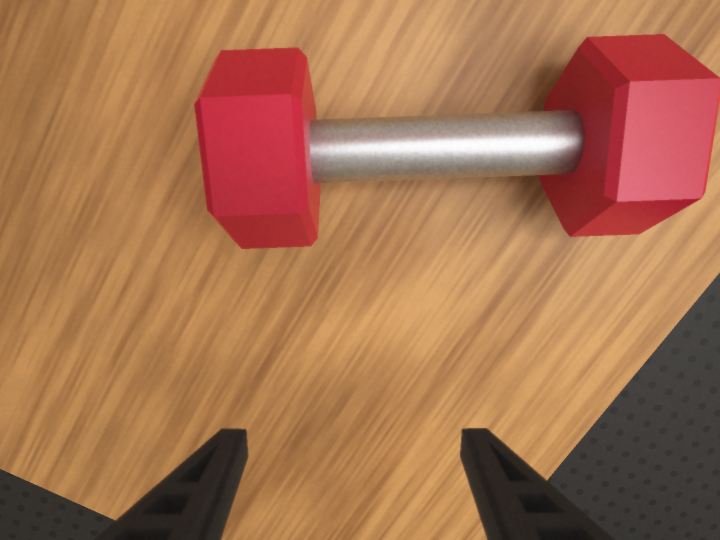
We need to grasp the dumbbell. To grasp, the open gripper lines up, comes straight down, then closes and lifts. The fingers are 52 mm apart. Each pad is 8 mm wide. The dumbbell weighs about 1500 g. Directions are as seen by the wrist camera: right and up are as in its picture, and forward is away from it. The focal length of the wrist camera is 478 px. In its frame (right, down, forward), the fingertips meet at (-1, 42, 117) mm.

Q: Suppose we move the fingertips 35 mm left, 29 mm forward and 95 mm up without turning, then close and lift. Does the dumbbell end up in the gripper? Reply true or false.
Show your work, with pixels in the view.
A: Open fingertips: (155, 97) and (325, 98)
Their height above the table: 68 mm
Way in: clear.
Between the pads: nothing. They close 3 mm short of it.
Answer: false

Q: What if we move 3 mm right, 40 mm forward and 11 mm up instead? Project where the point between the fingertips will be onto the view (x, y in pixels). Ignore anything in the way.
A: (365, 366)

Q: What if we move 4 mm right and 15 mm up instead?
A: (372, 380)

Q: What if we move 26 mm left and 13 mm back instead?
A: (234, 463)

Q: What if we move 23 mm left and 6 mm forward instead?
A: (264, 433)

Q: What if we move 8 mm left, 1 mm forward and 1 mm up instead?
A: (320, 435)

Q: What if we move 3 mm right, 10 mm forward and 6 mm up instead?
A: (366, 405)

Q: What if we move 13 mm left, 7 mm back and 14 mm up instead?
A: (297, 392)
